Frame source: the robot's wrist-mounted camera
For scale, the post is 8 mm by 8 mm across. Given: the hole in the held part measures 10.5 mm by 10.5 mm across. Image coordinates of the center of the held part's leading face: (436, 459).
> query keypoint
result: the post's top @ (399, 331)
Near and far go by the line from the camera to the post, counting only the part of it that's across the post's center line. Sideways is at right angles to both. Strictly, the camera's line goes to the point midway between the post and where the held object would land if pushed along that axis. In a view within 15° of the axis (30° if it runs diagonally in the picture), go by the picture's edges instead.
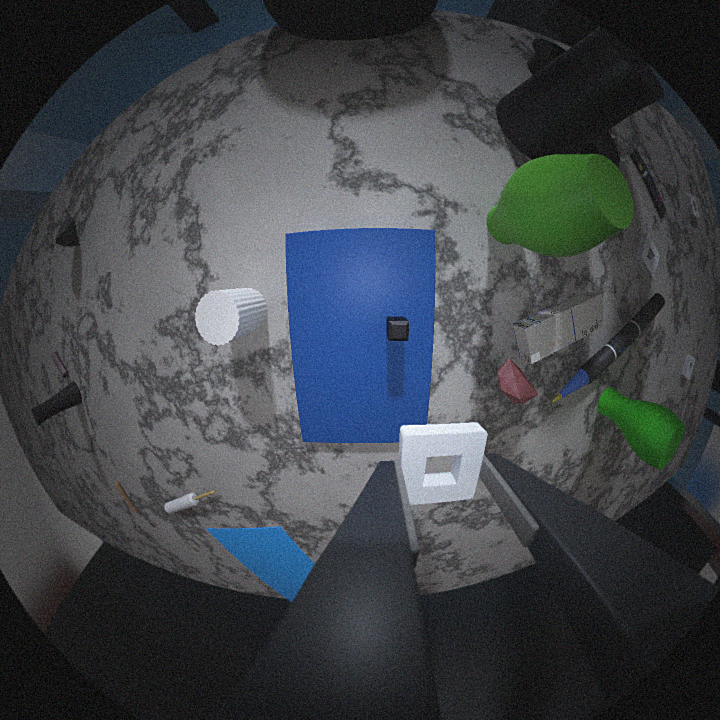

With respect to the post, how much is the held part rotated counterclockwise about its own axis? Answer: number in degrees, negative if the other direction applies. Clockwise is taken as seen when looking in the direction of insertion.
-1
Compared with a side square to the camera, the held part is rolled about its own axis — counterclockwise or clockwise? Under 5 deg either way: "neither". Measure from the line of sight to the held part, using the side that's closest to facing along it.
Clockwise
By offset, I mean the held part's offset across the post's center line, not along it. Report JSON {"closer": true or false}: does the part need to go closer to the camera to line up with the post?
{"closer": true}
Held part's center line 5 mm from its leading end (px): (441, 468)
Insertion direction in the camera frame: [0.01, -0.32, 0.95]
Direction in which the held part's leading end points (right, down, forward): [0.00, -0.21, 0.98]
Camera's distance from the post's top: 10.1 cm
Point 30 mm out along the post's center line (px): (411, 351)
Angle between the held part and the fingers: 0 deg
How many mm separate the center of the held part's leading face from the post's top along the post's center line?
Unclear when looking along the axis: roughly 33 to 45 mm. A look from the side would help.
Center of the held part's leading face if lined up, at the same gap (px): (415, 358)
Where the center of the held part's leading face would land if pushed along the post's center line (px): (417, 405)
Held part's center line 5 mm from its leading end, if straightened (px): (440, 469)
